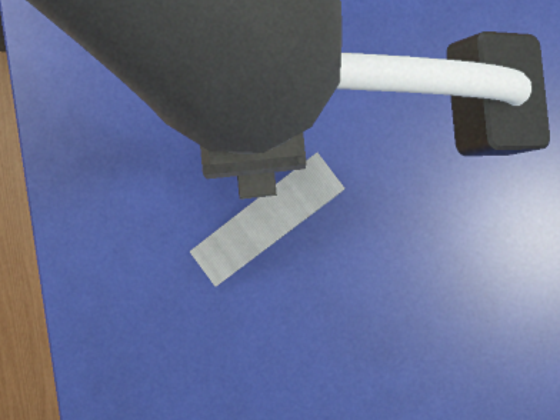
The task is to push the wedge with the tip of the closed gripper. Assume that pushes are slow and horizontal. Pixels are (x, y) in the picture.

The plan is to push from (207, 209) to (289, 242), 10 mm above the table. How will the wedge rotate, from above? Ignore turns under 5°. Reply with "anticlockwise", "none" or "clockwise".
anticlockwise

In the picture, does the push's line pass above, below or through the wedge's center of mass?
Below it

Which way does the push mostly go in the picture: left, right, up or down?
right
